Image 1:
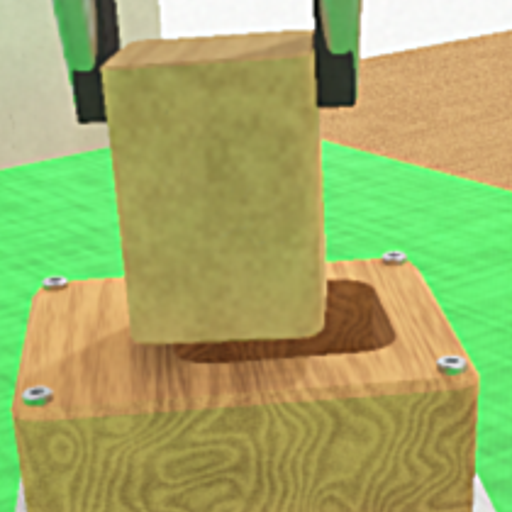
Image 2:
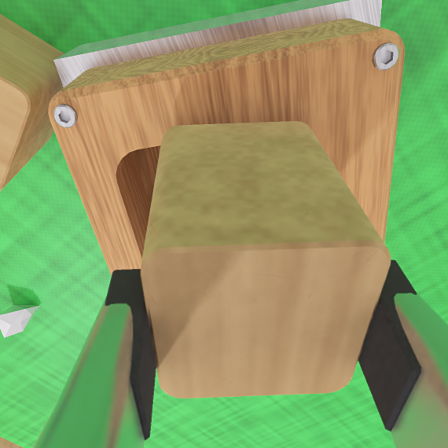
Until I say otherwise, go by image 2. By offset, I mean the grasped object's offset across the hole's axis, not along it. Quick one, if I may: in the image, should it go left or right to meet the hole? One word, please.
left
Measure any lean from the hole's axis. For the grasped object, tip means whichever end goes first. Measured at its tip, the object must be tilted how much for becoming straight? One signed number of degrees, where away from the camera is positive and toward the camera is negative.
+3°
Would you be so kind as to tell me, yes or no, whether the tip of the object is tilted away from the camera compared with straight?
No
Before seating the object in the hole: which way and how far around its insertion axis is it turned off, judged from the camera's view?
clockwise 8°
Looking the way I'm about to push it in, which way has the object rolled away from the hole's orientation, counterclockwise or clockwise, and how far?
Clockwise, 8°.
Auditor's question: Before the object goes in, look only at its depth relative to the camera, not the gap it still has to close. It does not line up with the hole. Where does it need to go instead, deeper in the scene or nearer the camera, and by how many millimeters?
Deeper in the scene, 9.3 mm
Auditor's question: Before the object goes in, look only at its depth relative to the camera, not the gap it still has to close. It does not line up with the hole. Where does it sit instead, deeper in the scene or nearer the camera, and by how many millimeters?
Nearer the camera, 9.3 mm
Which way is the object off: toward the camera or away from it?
Toward the camera, 9.3 mm.
